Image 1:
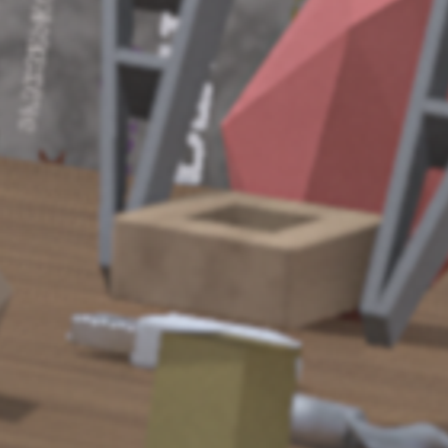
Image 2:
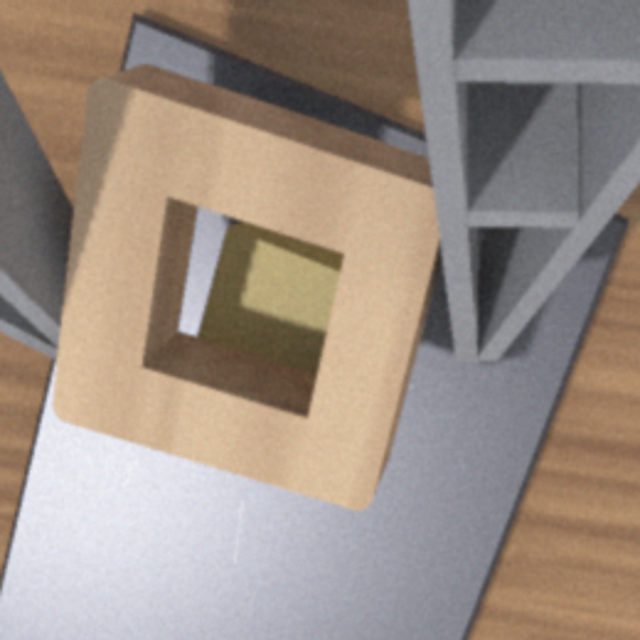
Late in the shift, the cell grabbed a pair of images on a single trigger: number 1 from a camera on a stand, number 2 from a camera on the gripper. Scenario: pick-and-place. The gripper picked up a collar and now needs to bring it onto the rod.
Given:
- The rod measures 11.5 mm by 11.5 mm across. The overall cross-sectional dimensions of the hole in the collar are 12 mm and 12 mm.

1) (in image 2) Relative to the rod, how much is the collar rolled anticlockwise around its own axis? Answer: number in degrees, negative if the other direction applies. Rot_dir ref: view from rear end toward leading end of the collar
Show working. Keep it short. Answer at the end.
Across its leading end, its midline runs from (113, 228) to (424, 327)
Matched to the rod, that would run from (114, 217) to (421, 337)
So it's rolled about 4° anticlockwise
Answer: 4
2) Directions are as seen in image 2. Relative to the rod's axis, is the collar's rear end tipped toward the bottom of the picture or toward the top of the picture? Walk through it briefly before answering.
Leading end at (270, 278)
10 mm back along its center line: (237, 315)
If it were straight, that would be at (241, 293)
The difference has a component of 22.2 px toward the bottom of the picture
At about 15.4 px/mm, that's 22.2 / 15.4 = 1.4 mm
Its rear end leans asin(1.4 / 10) = 8° that way, so its leading end points toward the top of the picture
Answer: down
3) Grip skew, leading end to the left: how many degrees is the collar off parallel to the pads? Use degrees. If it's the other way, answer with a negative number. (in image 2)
-4
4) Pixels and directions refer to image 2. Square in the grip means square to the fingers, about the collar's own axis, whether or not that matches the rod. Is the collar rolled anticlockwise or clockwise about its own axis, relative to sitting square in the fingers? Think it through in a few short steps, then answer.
Across its leading end, its midline runs from (113, 228) to (424, 327)
Square in the fingers, that would run from (113, 274) to (428, 282)
So it's rolled about 16° clockwise
Answer: clockwise
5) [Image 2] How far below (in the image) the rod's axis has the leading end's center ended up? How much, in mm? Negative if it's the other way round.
-4.1
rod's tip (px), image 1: (231, 338)
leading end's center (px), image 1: (249, 297)
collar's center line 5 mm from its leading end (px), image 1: (251, 254)
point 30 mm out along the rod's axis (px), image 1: (265, 72)
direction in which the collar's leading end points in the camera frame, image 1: [-0.05, 0.99, 0.12]
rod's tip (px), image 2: (277, 327)
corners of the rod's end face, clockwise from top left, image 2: (226, 227), (370, 284), (325, 423), (186, 370)
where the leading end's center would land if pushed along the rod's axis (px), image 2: (281, 273)
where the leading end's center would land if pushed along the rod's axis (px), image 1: (244, 336)
